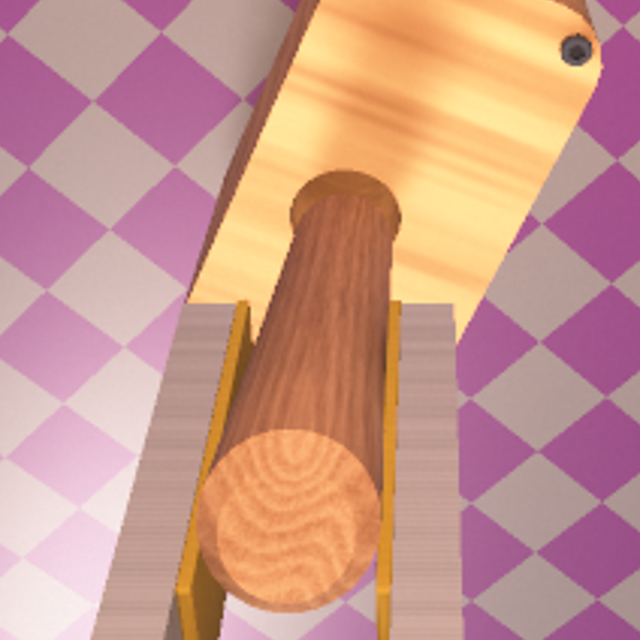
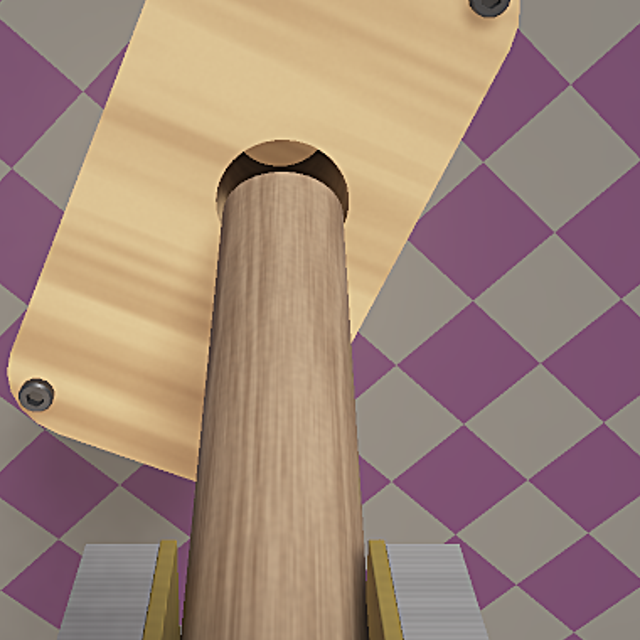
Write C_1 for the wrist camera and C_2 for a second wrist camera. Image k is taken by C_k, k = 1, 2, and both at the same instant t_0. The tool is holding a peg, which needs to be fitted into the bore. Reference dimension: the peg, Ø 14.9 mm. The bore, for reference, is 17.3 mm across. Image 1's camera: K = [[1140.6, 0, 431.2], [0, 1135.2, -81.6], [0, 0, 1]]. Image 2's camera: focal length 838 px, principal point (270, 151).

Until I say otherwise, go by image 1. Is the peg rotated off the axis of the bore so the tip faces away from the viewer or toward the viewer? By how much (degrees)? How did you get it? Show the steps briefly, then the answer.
If it were straight, the peg would be seen about 35° from end-on
It's seen about 16° from end-on
Its back end leans 35 - 16 = 19° toward the viewer, so its tip points away from the viewer
Answer: away, 19°
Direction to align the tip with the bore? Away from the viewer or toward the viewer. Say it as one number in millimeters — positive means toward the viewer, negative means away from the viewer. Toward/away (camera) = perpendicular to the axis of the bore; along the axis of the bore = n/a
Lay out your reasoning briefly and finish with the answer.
Image 1: tip at (343, 239), bore at (345, 218)
Image 2: tip at (282, 206), bore at (282, 202)
Let g be the gap along the axis, d the offset away from image 1's camera, and s the offset to the right in image 1
s ≈ 0.2 mm
In image 1 it looks 3.1 mm out along the axis: 0.56 g + 0.83 d = 3.1
In image 2 it looks 0.5 mm out along the axis: 0.39 g - 0.91 d - 0.15 s = 0.5
Solving: g = 3.9 mm, d = 1.1 mm
Answer: +1.1
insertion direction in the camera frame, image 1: [0.00, -0.33, 0.94]
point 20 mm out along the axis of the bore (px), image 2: (284, 276)
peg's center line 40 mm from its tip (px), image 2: (277, 517)
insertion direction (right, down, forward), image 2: [0.00, -0.34, 0.94]
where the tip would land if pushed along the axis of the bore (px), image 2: (282, 194)
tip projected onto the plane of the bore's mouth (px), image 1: (345, 224)
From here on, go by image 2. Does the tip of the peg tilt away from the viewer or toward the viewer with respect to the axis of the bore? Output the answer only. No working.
toward
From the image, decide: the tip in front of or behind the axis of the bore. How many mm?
in front, 1.1 mm
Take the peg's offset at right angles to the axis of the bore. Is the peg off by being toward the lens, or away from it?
Toward the lens, 1.1 mm.
